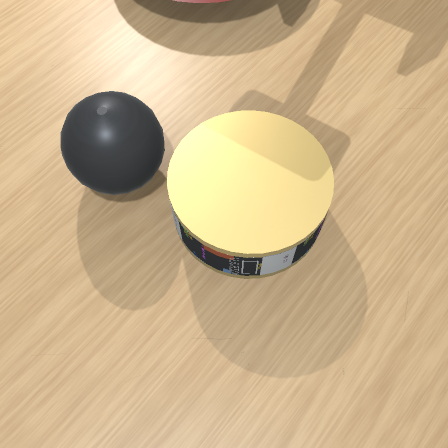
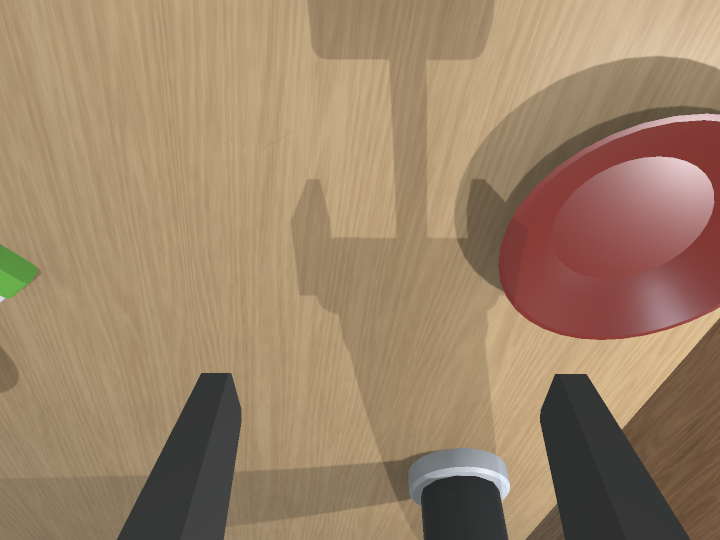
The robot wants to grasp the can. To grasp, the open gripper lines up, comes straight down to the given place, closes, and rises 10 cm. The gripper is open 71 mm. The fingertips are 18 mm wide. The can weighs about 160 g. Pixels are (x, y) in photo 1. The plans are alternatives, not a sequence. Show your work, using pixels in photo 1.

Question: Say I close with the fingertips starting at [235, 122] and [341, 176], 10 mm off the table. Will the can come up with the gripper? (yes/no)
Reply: Way in: clear.
The fingers overlap it by 25 mm from their tips.
They meet a corner or a slope.
That's too steep for friction to hold.
Answer: no

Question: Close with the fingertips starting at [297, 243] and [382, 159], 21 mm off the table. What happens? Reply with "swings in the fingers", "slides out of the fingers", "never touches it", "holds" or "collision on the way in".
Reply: Way in: a finger hits the can at [304, 237].
Answer: collision on the way in
